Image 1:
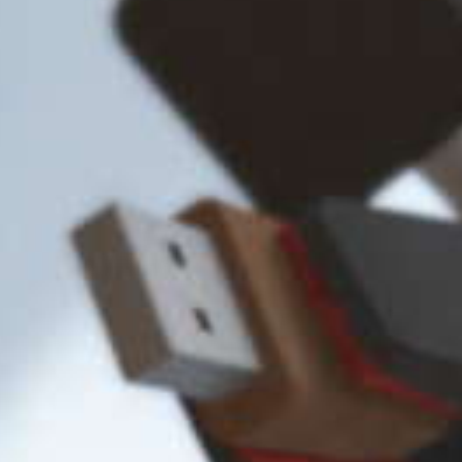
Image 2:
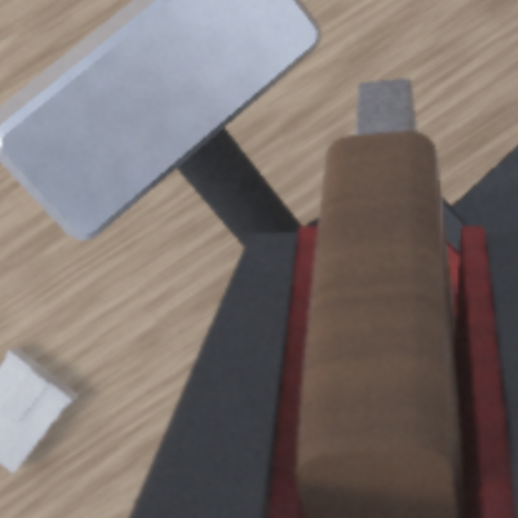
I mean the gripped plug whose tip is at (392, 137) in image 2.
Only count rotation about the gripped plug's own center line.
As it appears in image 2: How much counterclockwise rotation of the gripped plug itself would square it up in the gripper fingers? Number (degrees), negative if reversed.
-7
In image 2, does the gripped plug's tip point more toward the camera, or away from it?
away
